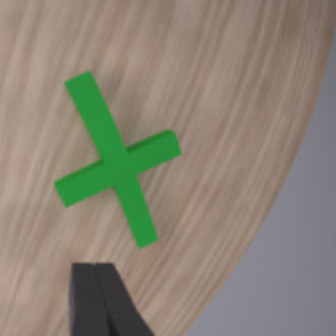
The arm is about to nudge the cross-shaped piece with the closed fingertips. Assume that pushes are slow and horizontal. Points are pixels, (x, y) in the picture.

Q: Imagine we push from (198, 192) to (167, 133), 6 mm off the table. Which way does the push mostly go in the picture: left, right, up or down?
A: up

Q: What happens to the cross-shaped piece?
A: It slides, and turns counterclockwise by about 20° (seen from above).
